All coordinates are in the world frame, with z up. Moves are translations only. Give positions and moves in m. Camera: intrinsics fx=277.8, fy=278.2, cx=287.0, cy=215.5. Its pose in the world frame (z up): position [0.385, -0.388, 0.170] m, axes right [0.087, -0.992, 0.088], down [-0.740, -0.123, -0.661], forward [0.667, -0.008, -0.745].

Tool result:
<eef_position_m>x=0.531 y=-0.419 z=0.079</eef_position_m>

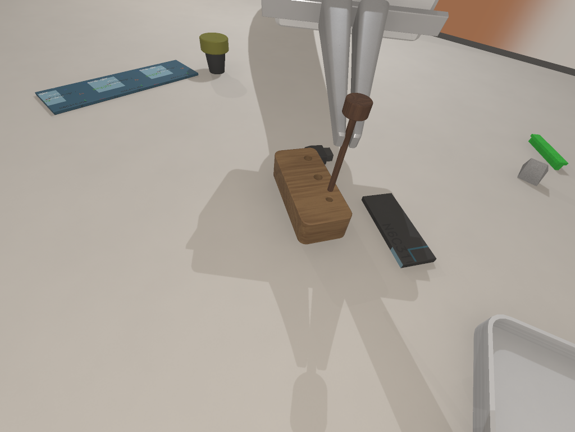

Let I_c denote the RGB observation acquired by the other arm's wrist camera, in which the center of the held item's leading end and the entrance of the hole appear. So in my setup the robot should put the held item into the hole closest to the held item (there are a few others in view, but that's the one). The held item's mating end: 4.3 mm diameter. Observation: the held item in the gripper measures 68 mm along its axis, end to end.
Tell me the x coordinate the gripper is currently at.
0.531 m

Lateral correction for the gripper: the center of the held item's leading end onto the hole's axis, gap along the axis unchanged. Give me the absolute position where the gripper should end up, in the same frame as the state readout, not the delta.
x=0.534 y=-0.421 z=0.079

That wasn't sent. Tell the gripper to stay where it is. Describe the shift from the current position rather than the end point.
x=0.000 y=0.000 z=0.000
